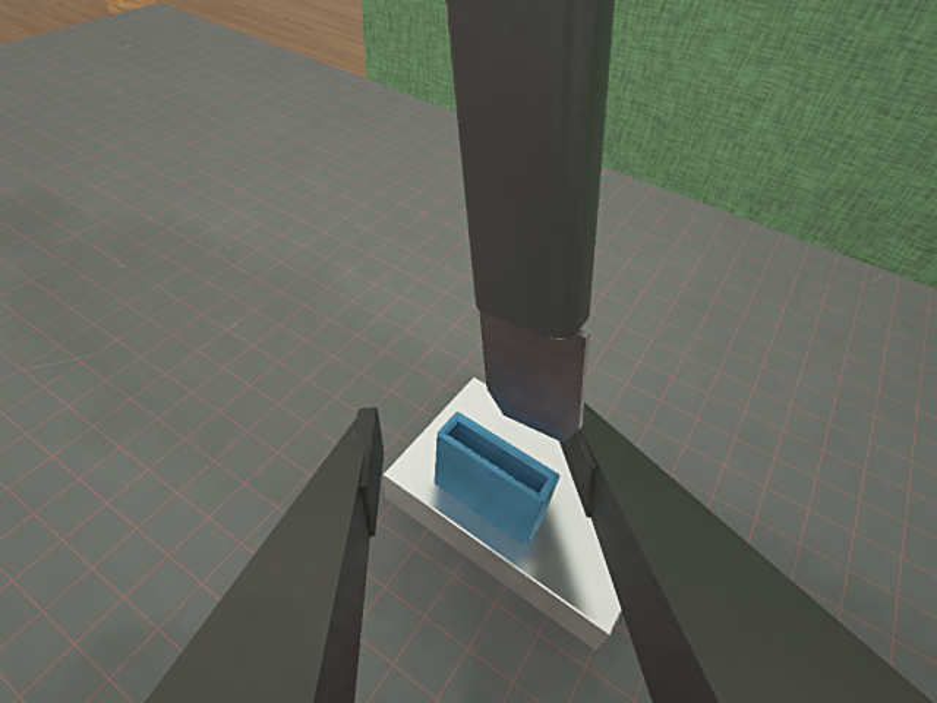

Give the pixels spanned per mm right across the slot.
3.8

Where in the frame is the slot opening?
[497, 454]

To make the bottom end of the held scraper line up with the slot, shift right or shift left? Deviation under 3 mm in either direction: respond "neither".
left

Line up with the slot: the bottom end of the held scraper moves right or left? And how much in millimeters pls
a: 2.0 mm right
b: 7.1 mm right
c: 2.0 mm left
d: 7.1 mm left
d

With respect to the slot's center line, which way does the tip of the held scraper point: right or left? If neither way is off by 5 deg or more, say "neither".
right

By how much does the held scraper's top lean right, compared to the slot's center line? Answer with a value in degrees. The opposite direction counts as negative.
-10

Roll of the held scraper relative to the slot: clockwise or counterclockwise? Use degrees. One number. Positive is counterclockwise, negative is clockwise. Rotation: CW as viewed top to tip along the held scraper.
0

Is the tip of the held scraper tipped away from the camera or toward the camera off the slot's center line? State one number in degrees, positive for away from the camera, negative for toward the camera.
-3

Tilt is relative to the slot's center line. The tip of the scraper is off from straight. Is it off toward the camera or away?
toward

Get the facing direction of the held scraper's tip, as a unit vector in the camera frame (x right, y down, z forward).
[0.10, 0.72, 0.68]

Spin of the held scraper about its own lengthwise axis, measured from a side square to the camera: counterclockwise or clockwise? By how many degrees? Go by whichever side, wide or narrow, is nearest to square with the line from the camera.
clockwise, 31 deg

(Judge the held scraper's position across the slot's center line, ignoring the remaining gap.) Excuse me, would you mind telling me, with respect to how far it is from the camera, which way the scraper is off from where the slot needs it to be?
Too far from the camera

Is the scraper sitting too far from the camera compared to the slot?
Yes

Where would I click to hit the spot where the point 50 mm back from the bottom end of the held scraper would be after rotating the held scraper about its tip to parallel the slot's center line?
[576, 273]

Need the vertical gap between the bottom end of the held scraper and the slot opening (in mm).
12.1 mm

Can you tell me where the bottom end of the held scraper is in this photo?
[532, 427]

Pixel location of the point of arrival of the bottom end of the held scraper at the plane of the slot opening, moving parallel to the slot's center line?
[525, 453]

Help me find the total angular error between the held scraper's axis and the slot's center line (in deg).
11 deg
